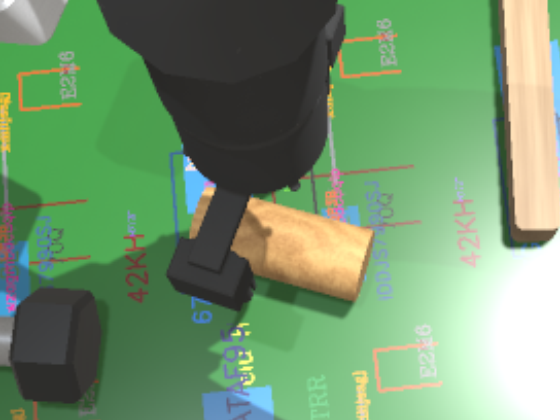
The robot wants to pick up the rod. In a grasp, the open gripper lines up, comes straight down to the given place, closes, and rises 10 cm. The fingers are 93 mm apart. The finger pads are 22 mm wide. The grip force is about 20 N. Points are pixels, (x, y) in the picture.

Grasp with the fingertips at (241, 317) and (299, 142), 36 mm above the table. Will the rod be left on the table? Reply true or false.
true
